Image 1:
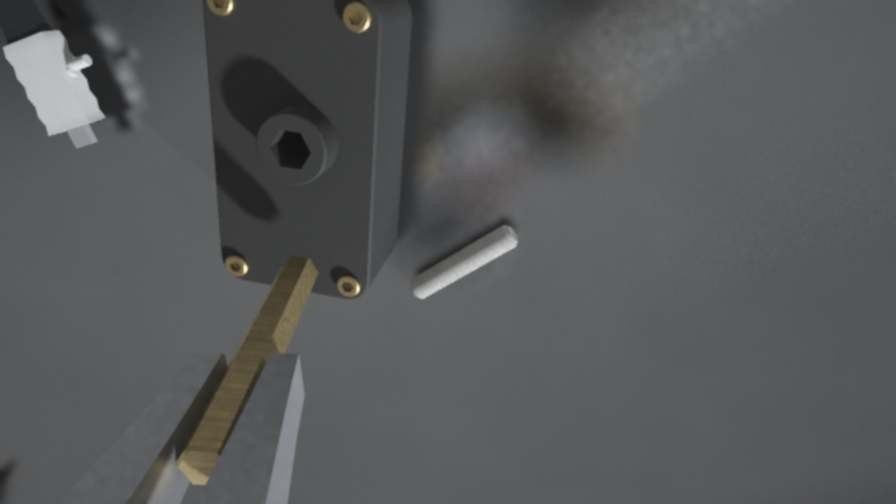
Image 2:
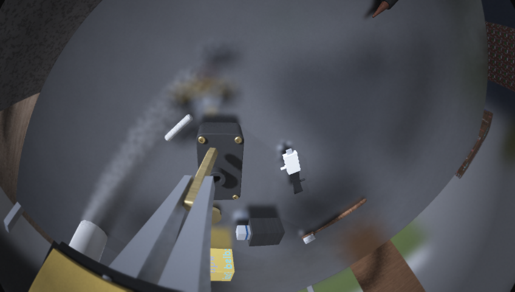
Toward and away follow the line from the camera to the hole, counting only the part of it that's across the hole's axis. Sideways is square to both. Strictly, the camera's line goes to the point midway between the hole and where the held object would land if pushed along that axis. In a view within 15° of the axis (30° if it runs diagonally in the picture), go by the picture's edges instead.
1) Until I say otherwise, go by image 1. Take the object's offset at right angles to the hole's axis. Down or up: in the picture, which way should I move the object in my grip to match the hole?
up
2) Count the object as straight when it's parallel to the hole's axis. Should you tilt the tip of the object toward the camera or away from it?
toward
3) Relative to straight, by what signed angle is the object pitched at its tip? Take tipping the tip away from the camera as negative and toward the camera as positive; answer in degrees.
-7°
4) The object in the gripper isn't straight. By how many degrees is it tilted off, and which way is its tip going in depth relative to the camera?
7°, tip away from the camera
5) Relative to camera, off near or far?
Far
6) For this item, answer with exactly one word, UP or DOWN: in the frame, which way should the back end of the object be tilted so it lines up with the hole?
UP
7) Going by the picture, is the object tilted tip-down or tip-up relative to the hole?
tip-up
